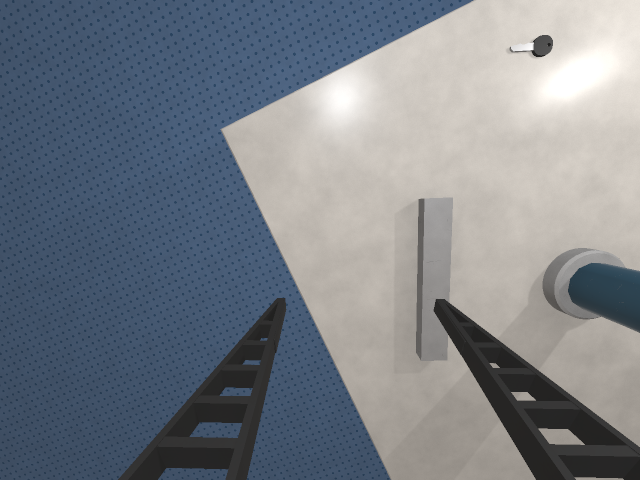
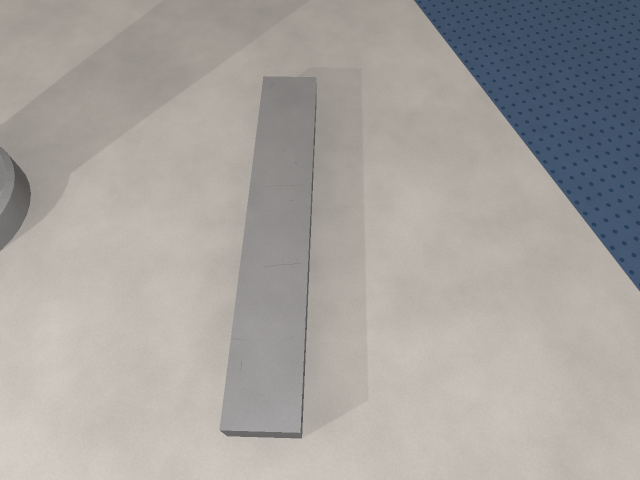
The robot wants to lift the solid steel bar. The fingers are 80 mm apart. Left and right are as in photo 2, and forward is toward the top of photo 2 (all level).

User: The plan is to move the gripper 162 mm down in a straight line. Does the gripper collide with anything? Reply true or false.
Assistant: false
